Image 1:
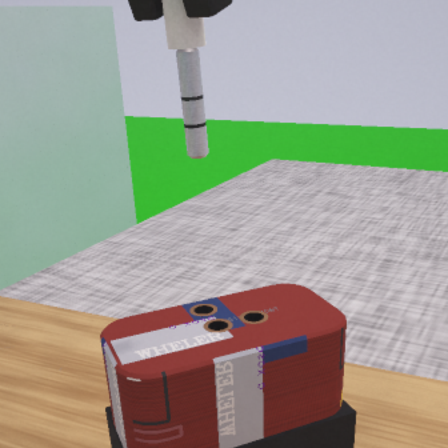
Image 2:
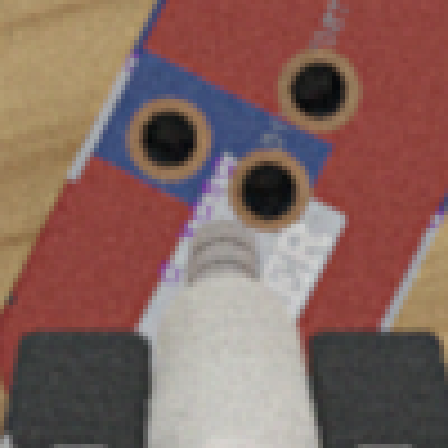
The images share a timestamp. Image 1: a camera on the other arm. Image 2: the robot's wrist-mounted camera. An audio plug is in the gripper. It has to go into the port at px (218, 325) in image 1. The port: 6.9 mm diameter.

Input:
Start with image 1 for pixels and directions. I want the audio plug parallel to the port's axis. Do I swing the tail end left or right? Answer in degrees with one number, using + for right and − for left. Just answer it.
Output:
2.5

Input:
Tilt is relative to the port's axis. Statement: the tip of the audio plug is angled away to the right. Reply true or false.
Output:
true

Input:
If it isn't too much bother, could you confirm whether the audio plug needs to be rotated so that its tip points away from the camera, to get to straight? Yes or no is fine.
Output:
No

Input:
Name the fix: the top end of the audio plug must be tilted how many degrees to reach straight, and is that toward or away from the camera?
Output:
3.1 degrees away from the camera

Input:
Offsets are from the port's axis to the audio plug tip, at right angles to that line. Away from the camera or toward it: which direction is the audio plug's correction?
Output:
Toward the camera.

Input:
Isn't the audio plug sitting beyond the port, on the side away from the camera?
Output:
Yes
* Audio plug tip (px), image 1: [198, 156]
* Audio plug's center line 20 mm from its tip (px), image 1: [191, 85]
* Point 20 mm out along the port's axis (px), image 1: [215, 269]
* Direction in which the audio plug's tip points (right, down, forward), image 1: [0.08, 0.87, 0.49]
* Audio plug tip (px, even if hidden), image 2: [223, 251]
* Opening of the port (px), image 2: [268, 191]
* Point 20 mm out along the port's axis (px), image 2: [274, 215]
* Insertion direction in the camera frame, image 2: [0.03, 0.10, 0.99]
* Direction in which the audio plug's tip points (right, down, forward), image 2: [0.03, 0.03, 1.00]
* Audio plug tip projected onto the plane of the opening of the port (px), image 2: [220, 177]
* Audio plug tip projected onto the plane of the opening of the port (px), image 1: [208, 319]
